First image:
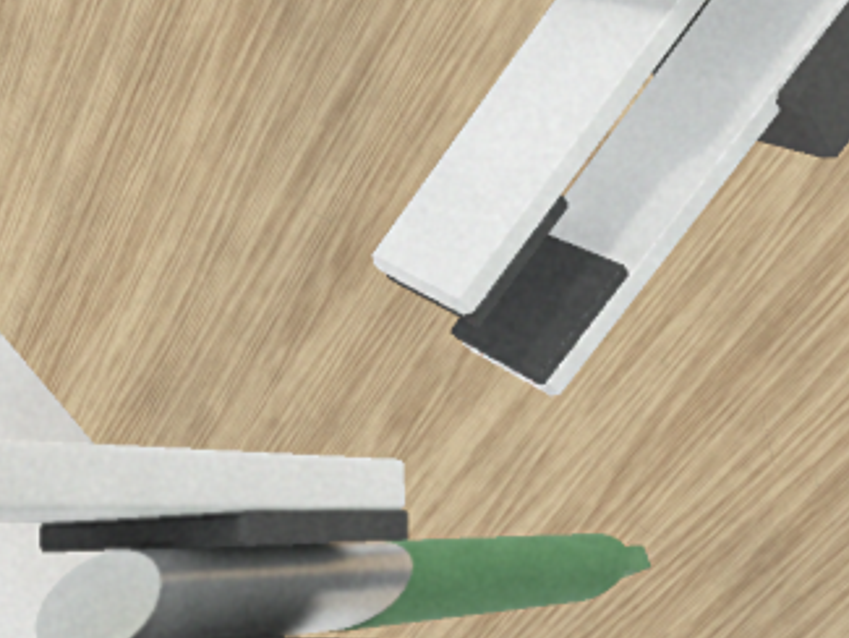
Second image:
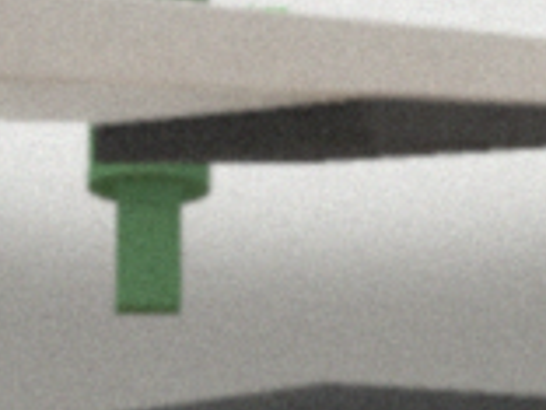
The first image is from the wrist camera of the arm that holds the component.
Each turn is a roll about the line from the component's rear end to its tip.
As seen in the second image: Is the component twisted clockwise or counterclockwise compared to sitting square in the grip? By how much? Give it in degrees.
clockwise, 20°

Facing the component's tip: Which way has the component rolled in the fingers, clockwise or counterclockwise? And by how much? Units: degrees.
clockwise, 20°

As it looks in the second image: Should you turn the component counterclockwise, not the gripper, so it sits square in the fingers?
yes
